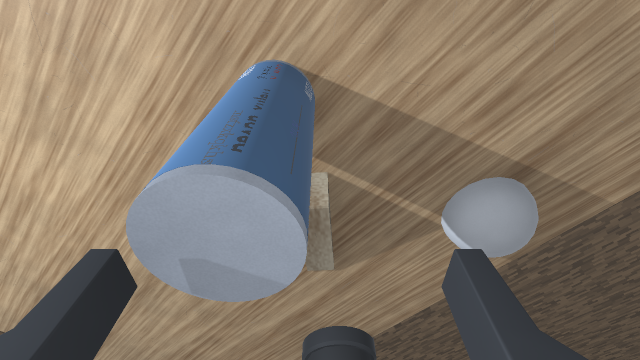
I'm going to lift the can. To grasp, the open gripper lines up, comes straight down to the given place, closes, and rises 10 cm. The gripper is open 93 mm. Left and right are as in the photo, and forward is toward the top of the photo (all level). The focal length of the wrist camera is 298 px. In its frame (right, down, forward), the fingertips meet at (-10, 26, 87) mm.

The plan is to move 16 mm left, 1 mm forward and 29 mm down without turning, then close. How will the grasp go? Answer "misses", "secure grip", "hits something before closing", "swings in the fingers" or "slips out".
secure grip

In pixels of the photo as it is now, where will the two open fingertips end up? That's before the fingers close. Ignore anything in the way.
(128, 204) and (378, 203)

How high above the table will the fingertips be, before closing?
110 mm
